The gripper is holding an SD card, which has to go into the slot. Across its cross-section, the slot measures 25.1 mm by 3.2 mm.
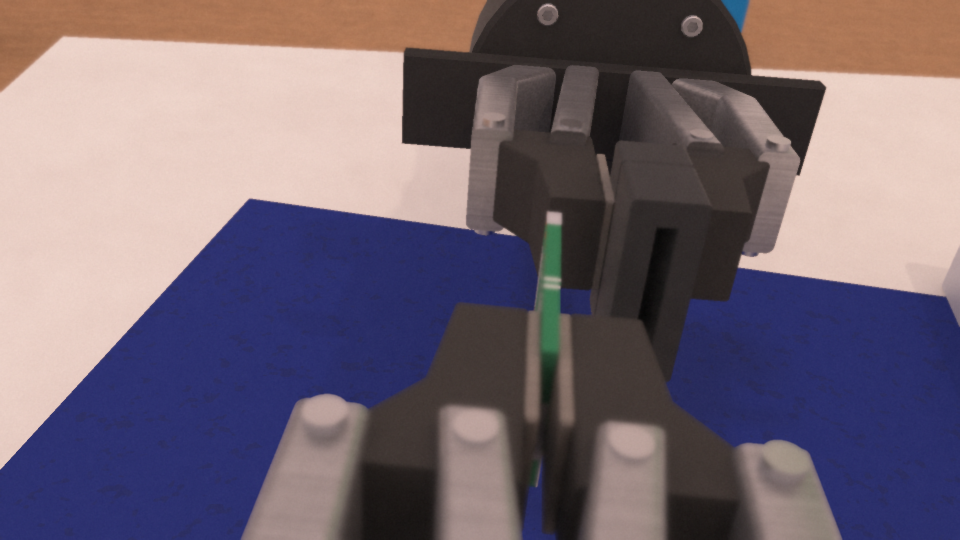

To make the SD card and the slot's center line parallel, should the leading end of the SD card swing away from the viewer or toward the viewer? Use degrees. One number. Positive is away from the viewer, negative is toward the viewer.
3
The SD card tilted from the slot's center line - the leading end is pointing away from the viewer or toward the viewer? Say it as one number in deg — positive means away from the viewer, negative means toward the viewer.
-3
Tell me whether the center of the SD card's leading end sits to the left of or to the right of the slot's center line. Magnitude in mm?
16 mm left
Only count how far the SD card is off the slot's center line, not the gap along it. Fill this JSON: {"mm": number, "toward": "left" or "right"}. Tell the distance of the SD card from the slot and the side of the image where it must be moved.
{"mm": 16, "toward": "right"}
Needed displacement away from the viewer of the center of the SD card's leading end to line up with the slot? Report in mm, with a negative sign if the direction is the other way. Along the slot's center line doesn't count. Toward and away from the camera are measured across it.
7
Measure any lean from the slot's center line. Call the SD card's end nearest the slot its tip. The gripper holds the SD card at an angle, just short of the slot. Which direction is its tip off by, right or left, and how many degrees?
Right, 3 degrees
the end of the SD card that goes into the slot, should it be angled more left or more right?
left
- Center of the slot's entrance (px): [652, 297]
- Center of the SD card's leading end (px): [545, 276]
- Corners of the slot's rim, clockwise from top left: [656, 227], [677, 229], [648, 359], [629, 358]
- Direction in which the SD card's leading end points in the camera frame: [0.09, -0.57, 0.82]
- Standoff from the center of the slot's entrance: 1 mm
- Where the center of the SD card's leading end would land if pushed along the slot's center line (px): [545, 273]
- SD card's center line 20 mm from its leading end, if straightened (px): [549, 354]
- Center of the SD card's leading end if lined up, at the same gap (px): [653, 300]
